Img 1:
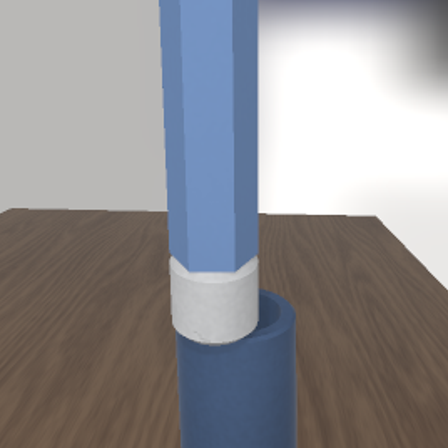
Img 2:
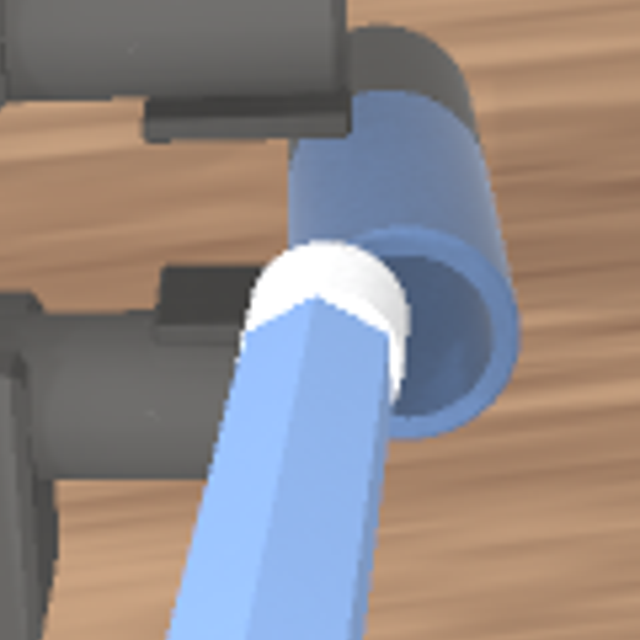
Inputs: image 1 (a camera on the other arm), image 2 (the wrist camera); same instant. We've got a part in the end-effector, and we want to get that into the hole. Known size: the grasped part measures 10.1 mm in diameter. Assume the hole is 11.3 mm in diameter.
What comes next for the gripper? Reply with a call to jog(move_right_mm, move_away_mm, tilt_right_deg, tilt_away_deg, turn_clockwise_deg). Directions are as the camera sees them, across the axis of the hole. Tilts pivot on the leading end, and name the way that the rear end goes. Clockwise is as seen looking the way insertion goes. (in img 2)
jog(4.7, 2.4, 5, -1, 0)

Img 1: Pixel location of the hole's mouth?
[235, 311]

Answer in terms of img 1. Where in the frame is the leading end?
[215, 325]

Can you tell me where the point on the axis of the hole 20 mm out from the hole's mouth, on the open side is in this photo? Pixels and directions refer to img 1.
[230, 156]

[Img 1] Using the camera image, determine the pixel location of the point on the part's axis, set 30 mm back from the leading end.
[210, 83]

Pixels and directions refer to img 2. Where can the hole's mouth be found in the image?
[405, 336]

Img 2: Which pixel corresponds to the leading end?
[330, 309]

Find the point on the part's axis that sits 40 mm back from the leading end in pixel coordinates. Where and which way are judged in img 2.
[273, 611]

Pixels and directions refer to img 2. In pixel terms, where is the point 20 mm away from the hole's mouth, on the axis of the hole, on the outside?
[420, 467]

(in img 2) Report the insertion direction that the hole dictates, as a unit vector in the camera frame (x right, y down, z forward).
[0.11, -0.24, 0.96]

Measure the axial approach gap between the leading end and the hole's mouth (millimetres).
1 mm

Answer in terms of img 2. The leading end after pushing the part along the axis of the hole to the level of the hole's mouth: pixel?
[330, 306]

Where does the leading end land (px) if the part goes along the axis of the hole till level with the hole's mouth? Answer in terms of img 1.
[215, 329]

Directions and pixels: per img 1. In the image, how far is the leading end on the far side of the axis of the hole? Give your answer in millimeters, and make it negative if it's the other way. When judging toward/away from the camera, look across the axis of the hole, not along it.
-5

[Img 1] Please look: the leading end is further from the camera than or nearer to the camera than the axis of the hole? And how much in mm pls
nearer, 5 mm
